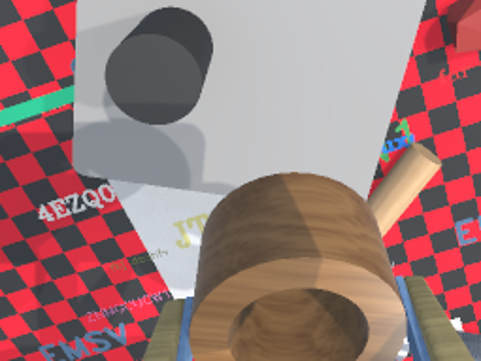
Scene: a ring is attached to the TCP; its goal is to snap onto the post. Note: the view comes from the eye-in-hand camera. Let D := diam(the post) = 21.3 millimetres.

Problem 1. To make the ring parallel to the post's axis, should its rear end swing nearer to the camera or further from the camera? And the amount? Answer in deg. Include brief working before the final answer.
If it were straight, the ring would be seen about 37° from end-on
It's seen about 42° from end-on
Its rear end leans 42 - 37 = 5° further from the camera, so its leading end points nearer to the camera
=> nearer, 5 deg
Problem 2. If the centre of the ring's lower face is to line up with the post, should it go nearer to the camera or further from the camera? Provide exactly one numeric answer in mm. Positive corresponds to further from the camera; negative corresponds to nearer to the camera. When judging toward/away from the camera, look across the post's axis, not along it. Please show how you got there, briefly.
Leading end at (290, 244), post at (153, 81)
Gap along the axis ≈ 31.2 mm
Pushed straight on, it lands at (284, 166)
Its miss has a component of 62.0 px further from the camera
Scale that way ≈ 3.92 px/mm
Offset = 62.0 / 3.92 = 15.8 mm
=> -15.8
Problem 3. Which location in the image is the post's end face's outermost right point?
(201, 89)
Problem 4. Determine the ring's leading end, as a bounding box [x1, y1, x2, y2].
[201, 171, 378, 306]
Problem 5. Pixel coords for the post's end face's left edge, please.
(105, 72)
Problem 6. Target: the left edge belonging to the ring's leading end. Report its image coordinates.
(202, 234)
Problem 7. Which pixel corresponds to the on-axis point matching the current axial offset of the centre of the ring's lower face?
(119, 141)
